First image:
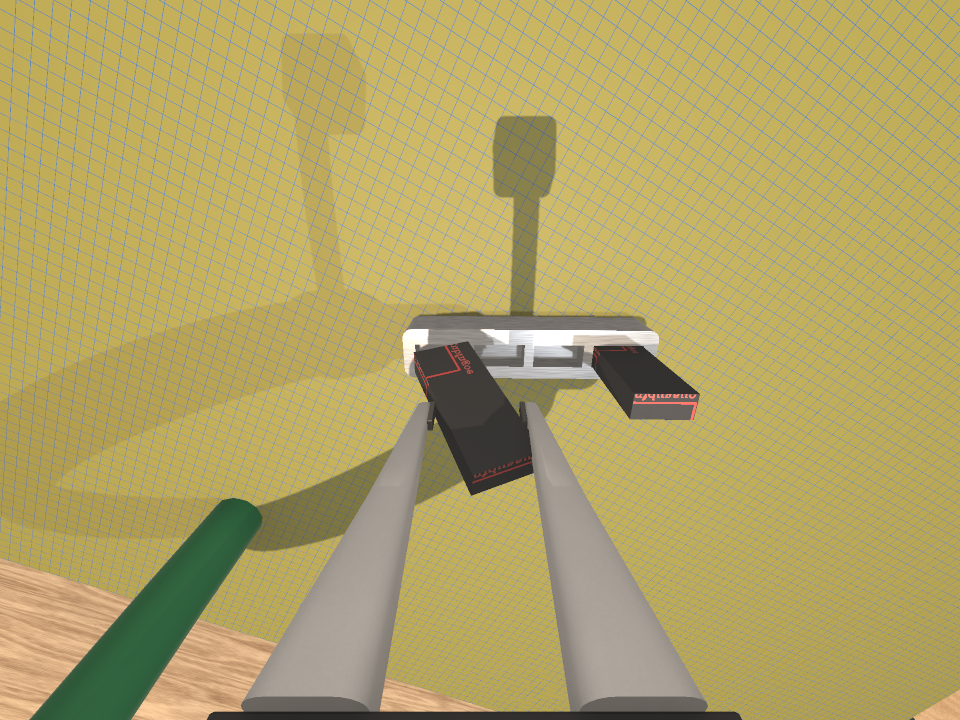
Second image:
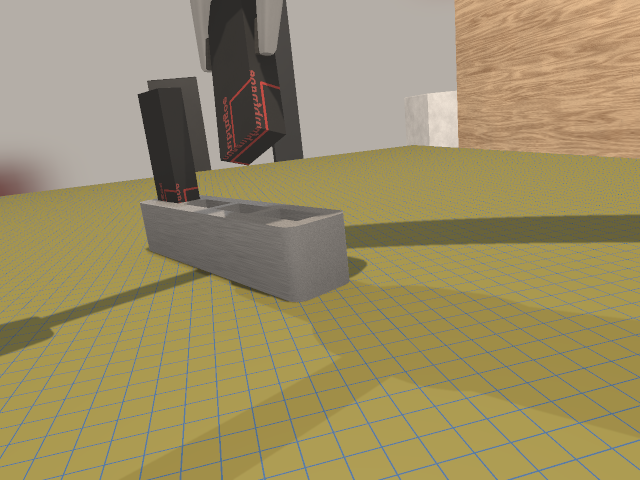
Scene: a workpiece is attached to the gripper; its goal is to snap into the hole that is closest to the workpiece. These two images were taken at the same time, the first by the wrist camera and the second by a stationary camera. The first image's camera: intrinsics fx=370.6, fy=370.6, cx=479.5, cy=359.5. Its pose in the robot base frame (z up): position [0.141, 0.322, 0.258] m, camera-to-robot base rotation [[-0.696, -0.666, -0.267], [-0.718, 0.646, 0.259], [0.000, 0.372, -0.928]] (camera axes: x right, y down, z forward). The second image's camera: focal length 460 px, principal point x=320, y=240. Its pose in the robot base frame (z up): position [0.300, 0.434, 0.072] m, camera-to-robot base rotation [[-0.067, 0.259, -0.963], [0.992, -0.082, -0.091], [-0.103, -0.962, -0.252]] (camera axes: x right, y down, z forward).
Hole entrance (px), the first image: x=440, y=355
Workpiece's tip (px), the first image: x=441, y=356
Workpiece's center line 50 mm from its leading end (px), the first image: x=476, y=419
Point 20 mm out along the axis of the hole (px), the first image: x=437, y=367
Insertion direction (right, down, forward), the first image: [0.00, -0.37, 0.93]
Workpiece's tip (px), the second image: x=252, y=148
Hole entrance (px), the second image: x=287, y=214
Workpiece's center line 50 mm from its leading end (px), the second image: x=240, y=49
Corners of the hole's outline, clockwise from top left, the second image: x=254, y=214, x=279, y=208, x=323, y=213, x=296, y=221
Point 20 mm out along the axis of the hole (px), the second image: x=282, y=170
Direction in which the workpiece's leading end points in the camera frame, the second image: [0.14, 0.96, -0.26]
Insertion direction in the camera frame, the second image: [0.10, 0.96, 0.25]
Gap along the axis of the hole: 31.2 mm
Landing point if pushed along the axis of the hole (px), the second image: x=262, y=218
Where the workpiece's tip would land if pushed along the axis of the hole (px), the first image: x=446, y=338

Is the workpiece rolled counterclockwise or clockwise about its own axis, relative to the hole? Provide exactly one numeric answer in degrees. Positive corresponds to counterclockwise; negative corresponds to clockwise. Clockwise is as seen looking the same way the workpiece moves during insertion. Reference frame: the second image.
0

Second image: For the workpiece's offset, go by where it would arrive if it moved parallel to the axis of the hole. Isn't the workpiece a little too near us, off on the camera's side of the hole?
Yes

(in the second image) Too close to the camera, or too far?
Too close.

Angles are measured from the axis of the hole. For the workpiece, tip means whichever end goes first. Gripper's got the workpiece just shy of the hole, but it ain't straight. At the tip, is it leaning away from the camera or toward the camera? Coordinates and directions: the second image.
Toward

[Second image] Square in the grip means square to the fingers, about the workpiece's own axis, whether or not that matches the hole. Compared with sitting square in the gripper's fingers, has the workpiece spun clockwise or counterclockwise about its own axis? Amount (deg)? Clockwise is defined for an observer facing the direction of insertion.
Clockwise, 4°
